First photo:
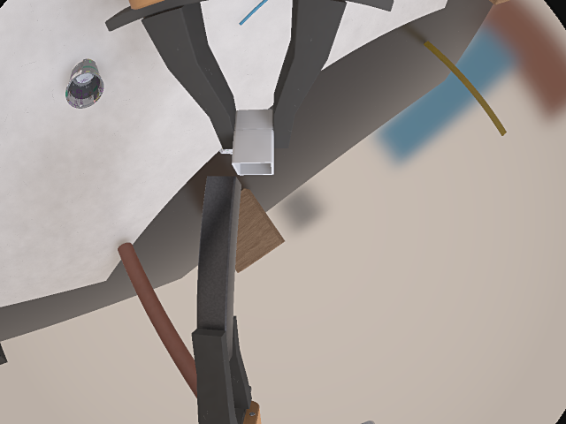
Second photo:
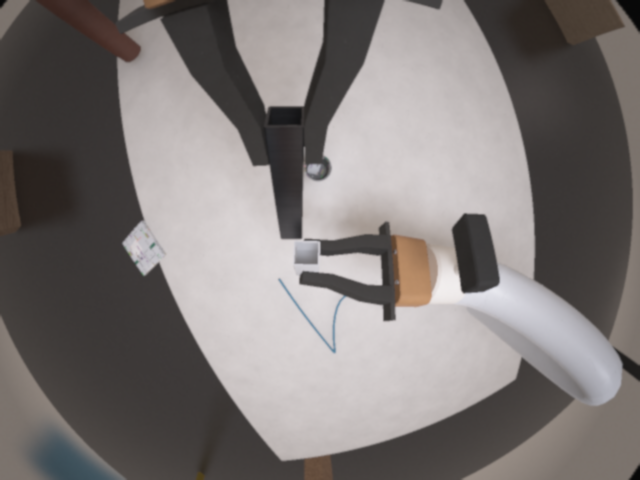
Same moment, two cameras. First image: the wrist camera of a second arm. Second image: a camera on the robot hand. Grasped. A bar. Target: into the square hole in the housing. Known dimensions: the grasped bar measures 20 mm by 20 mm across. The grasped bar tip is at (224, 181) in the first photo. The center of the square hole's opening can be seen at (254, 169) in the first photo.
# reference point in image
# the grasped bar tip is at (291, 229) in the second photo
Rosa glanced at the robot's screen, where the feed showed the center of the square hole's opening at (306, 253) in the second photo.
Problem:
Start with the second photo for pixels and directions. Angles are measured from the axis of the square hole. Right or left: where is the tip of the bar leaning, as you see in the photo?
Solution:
left

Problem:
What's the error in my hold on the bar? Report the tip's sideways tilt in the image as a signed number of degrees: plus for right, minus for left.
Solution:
-4°

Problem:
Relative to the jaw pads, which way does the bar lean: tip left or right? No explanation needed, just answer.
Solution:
Left

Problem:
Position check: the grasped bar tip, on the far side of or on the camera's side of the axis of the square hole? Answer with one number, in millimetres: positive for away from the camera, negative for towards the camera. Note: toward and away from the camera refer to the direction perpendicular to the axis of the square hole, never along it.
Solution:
24.1

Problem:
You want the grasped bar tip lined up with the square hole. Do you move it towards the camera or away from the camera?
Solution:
Towards

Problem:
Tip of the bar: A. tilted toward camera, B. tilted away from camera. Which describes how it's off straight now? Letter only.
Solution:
A

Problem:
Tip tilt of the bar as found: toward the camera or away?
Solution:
As found, the tip is tilted 2° toward the camera.

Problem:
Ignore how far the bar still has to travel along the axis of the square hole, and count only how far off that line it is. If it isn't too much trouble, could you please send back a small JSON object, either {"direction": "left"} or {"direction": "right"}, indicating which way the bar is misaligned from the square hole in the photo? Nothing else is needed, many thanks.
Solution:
{"direction": "left"}

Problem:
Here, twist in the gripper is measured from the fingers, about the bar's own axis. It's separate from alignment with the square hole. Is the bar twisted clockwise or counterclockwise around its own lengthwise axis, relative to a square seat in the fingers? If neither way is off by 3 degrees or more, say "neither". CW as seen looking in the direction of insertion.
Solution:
neither

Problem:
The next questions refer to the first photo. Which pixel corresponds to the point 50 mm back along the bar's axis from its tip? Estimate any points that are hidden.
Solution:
(218, 255)

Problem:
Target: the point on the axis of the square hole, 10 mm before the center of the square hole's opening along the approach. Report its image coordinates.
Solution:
(253, 185)

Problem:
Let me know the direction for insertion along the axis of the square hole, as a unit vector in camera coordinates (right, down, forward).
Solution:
[0.00, -1.00, 0.09]

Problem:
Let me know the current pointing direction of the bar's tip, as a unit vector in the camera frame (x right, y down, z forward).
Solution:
[0.05, -0.99, 0.15]

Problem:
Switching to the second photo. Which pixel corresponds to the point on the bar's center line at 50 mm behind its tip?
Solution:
(289, 197)

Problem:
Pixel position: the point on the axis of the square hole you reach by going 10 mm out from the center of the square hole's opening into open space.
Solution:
(306, 249)

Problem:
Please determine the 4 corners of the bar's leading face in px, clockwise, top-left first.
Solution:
(281, 220), (302, 220), (302, 239), (280, 239)

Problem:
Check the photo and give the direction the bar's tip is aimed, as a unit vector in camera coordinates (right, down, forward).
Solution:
[-0.04, 0.41, 0.91]

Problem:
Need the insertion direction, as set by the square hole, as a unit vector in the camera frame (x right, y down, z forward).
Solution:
[0.02, 0.36, 0.93]

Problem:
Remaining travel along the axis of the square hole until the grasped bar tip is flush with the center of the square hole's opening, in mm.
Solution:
3.0 mm

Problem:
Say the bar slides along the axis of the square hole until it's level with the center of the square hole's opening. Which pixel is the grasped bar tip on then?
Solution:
(291, 231)

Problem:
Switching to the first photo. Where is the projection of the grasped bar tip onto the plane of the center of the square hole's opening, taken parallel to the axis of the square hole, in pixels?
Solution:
(225, 176)

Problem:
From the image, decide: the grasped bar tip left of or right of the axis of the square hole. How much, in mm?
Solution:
Left, 18.5 mm
